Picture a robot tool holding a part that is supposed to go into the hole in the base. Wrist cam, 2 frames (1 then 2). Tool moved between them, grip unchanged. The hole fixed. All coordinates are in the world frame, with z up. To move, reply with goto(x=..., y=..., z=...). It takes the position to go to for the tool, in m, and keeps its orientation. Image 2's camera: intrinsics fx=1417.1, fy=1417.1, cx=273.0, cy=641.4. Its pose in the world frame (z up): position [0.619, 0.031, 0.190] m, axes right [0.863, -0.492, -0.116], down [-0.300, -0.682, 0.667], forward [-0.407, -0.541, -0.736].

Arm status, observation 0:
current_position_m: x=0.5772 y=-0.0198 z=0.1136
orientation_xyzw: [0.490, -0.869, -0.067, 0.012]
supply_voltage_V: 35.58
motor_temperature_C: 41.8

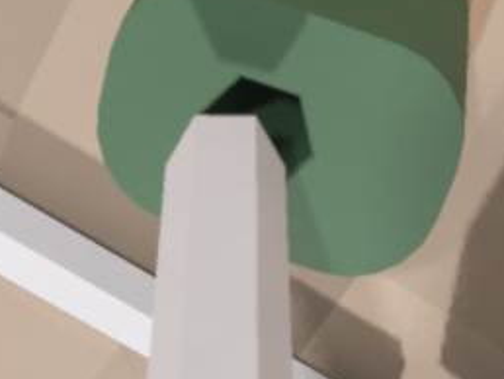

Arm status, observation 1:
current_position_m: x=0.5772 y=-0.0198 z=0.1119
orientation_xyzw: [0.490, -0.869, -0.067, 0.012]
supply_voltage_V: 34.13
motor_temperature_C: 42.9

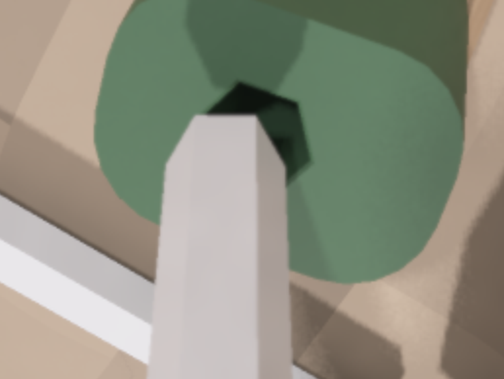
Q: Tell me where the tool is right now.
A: x=0.5772 y=-0.0198 z=0.1119
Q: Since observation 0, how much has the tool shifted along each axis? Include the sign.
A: x=0.0000 y=0.0000 z=-0.0017
